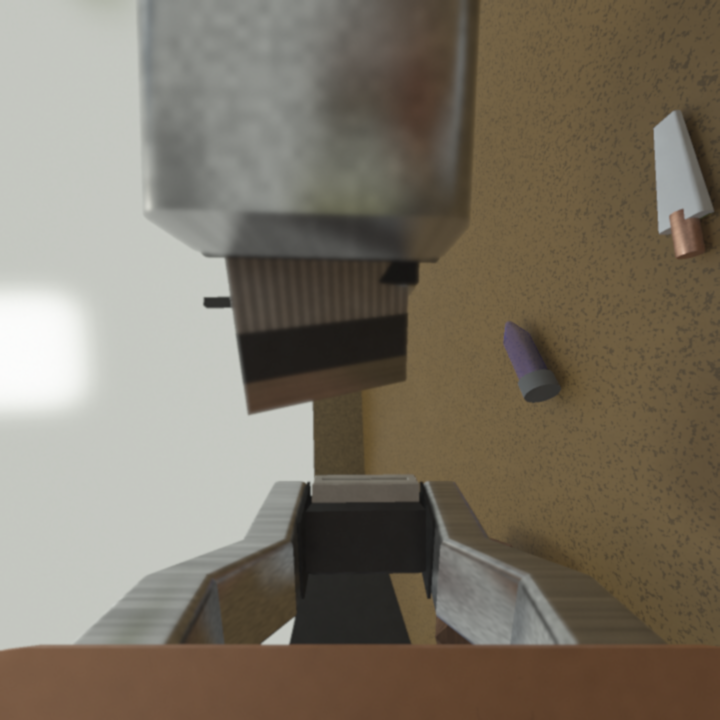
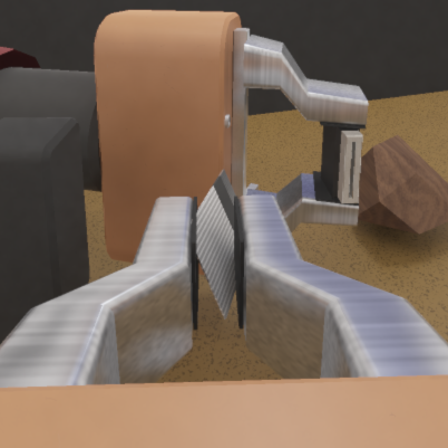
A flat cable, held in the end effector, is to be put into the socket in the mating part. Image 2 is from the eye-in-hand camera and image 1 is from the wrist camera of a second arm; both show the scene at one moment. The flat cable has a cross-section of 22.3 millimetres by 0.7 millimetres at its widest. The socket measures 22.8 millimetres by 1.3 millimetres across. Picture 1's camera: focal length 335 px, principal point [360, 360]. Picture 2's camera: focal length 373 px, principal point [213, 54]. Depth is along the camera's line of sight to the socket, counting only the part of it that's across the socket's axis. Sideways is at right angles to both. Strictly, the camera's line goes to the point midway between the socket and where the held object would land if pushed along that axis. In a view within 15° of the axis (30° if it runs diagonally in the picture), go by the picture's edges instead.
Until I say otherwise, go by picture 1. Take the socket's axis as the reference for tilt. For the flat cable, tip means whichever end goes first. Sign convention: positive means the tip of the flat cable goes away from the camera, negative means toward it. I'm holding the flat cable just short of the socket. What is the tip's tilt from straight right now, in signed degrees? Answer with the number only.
19
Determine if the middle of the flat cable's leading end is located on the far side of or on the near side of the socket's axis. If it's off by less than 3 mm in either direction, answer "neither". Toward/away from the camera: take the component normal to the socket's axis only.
Near side
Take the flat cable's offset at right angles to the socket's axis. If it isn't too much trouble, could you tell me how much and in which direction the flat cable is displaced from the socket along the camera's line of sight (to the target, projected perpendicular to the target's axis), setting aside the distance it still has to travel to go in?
45.6 mm toward the camera
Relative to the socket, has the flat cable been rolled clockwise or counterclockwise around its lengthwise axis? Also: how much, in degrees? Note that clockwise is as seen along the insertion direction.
Counterclockwise, 24°
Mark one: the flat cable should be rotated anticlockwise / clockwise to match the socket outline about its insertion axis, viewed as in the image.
clockwise
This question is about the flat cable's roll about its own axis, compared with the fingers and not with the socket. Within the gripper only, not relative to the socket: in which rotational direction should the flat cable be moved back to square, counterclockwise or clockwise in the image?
Clockwise
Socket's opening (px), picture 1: [365, 478]
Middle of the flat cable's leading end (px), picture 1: [334, 395]
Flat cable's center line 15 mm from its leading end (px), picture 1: [328, 280]
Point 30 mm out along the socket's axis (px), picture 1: [364, 367]
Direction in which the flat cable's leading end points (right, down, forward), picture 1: [0.02, 0.94, 0.33]
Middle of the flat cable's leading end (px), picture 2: [238, 203]
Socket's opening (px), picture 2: [352, 170]
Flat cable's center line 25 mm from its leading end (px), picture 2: [212, 260]
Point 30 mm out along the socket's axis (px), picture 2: [390, 220]
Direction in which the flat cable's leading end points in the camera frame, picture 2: [0.31, -0.17, 0.94]
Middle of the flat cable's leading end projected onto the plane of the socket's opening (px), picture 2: [231, 159]
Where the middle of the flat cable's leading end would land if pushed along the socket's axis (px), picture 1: [334, 602]
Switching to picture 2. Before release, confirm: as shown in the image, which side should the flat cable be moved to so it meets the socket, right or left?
Right
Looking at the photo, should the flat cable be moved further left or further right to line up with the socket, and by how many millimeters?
Further right, 39.2 mm
